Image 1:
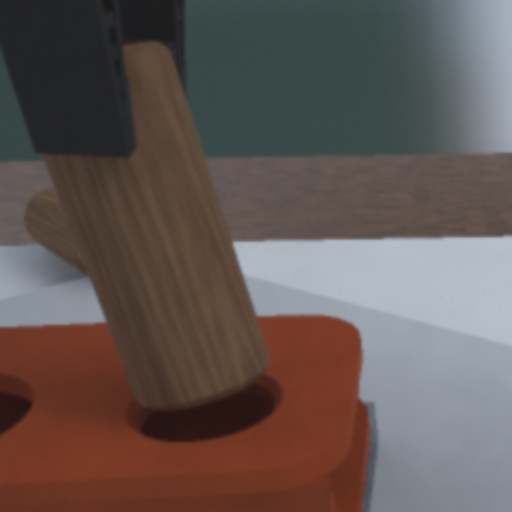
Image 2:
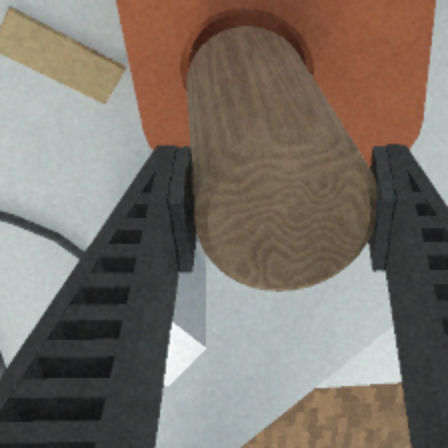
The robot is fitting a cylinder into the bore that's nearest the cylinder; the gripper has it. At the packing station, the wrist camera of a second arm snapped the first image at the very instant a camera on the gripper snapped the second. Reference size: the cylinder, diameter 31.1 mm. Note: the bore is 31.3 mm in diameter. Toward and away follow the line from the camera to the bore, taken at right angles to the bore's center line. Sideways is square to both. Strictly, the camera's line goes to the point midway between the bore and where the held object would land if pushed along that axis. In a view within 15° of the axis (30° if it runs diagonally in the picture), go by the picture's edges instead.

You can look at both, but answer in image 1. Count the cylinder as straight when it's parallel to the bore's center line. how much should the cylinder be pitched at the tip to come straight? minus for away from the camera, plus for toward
-11°

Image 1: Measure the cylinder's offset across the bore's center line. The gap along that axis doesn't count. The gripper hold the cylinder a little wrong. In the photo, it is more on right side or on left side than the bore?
Right side

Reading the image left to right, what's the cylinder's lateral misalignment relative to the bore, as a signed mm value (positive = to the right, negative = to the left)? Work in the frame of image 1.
+1.1 mm

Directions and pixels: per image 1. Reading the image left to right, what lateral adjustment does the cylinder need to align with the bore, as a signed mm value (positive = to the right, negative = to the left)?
-1.1 mm

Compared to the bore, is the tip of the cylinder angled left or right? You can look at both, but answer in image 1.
Right.

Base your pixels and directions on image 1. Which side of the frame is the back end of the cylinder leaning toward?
Left
